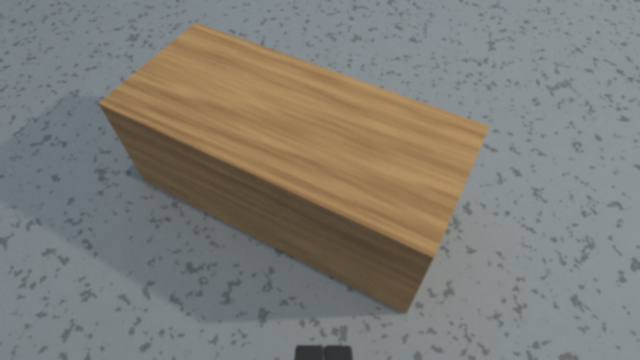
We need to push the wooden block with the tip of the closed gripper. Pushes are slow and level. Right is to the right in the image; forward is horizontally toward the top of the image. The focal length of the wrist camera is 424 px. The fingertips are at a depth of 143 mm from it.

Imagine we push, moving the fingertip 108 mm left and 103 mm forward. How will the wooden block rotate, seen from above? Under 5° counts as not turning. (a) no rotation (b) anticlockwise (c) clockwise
a

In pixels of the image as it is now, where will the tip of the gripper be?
[96, 131]
